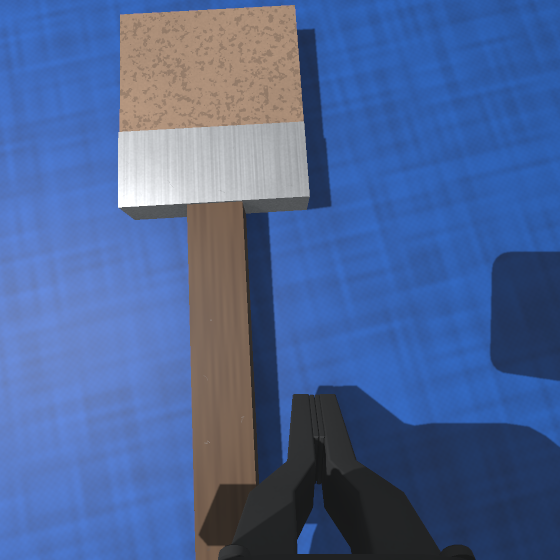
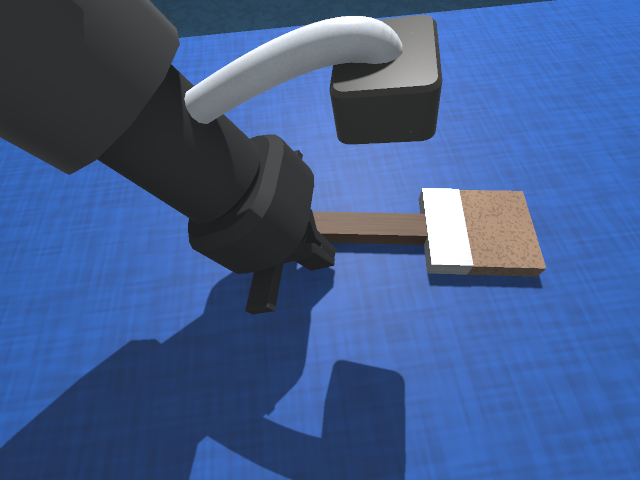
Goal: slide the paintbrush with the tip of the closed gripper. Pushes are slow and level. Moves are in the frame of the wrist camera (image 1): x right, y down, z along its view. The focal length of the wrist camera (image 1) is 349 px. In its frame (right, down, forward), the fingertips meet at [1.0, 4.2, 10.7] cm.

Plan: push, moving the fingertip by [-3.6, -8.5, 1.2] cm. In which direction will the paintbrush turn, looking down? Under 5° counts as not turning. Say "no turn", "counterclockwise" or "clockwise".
no turn

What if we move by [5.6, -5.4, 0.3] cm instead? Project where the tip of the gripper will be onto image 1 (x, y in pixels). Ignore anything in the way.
[491, 242]

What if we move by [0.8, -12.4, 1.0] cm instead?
[333, 35]
